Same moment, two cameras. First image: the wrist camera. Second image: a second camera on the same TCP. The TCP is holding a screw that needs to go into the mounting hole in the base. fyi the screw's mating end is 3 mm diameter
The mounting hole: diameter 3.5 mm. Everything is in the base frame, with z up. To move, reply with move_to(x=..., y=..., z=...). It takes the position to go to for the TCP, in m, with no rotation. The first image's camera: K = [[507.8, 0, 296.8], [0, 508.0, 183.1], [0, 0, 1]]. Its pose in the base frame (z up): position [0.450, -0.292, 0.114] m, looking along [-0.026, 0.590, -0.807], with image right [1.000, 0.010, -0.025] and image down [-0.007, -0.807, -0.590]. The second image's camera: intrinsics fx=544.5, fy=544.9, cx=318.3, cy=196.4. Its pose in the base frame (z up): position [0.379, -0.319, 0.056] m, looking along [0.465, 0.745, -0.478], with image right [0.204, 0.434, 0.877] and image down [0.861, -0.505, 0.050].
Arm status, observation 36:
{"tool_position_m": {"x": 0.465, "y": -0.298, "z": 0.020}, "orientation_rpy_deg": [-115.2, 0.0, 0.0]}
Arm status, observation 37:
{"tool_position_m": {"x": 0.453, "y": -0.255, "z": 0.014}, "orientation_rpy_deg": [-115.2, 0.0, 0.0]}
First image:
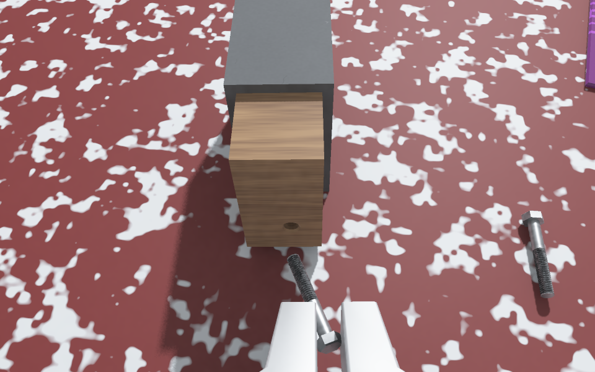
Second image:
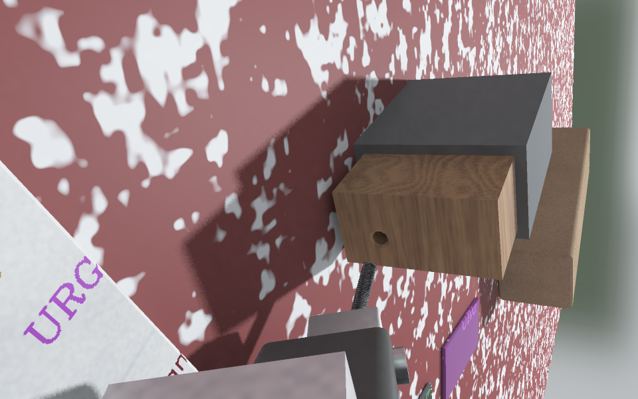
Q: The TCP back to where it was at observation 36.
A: move_to(x=0.465, y=-0.298, z=0.020)
